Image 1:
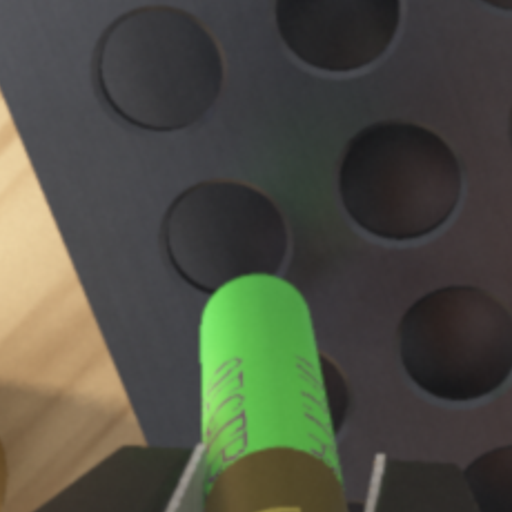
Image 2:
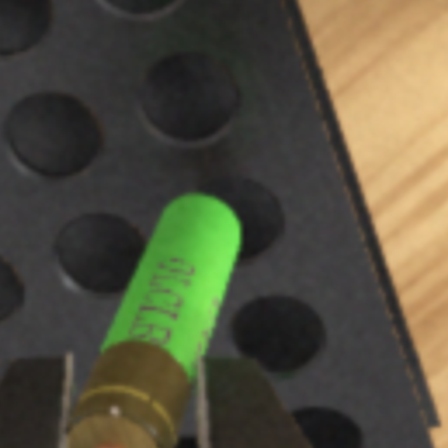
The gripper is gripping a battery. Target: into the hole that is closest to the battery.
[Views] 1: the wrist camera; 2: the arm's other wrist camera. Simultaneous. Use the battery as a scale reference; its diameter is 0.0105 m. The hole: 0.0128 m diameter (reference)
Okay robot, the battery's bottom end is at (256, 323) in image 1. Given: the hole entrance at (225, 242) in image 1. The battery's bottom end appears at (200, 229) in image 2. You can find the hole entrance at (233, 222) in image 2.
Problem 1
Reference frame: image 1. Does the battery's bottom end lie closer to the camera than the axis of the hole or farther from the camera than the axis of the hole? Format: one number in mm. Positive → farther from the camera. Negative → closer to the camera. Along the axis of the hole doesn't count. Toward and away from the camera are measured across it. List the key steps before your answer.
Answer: Image 1: tip at (256, 323), hole at (225, 242)
Image 2: tip at (200, 229), hole at (233, 222)
Let g be the gap along the axis, d the offset away from image 1's camera, and s the offset to the right in image 1
s ≈ 5.2 mm
In image 1 it looks 6.4 mm out along the axis: 0.37 g + 0.93 d - 0.05 s = 6.4
In image 2 it looks 1.1 mm out along the axis: 0.5 g - 0.83 d - 0.23 s = 1.1
Solving: g = 9.9 mm, d = 3.2 mm
=> 3.2

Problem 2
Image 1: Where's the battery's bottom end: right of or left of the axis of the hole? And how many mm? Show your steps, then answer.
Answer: Tip at (256, 323), hole at (225, 242)
Gap along the axis ≈ 10.0 mm
Pushed straight in, it lands at (265, 283)
Its miss has a component of 49.8 px right
Scale that way ≈ 9.53 px/mm
Offset = 49.8 / 9.53 = 5.2 mm
=> 5.2 mm right

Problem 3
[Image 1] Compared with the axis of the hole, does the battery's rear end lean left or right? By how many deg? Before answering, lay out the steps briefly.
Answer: Tip at (256, 323)
30 mm back along its center line: (273, 493)
If it were straight, that would be at (215, 492)
The difference has a component of 56.2 px right
At about 13.26 px/mm, that's 56.2 / 13.26 = 4.2 mm
Its rear end leans asin(4.2 / 30) = 8° that way, so its tip points left
=> 8° right
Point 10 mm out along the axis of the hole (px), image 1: (212, 280)
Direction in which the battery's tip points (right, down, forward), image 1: [-0.15, -0.19, 0.97]
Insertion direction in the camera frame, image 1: [-0.01, -0.18, 0.98]
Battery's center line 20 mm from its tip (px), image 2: (167, 316)
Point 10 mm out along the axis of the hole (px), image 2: (231, 261)
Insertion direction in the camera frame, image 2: [0.10, -0.31, 0.95]
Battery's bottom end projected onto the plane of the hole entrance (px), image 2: (203, 192)

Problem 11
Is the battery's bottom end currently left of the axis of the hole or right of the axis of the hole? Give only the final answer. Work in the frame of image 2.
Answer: Left

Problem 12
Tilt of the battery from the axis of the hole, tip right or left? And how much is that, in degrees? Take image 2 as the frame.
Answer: 8° right
